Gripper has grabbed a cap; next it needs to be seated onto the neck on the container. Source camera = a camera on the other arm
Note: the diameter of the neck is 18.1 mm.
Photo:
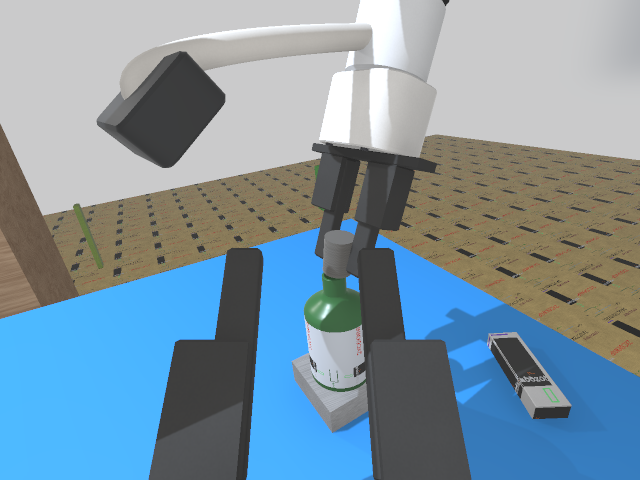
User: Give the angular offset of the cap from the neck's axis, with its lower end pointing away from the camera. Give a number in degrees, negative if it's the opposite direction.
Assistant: 2
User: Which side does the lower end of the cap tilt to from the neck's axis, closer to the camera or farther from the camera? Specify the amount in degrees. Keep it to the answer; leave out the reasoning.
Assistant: 2° farther
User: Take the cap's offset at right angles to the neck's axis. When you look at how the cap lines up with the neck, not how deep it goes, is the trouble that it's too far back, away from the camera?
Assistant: No
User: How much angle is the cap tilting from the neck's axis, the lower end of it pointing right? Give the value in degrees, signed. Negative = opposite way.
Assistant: -7
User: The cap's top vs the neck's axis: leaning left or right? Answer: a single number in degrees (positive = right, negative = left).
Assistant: 7
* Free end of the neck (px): (333, 274)
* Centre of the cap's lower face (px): (337, 270)
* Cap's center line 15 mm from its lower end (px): (338, 252)
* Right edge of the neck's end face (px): (345, 273)
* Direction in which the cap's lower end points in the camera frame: [-0.03, 0.88, 0.47]
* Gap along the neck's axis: 5.6 mm
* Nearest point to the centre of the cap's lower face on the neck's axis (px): (333, 268)
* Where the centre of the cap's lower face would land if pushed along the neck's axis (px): (337, 276)
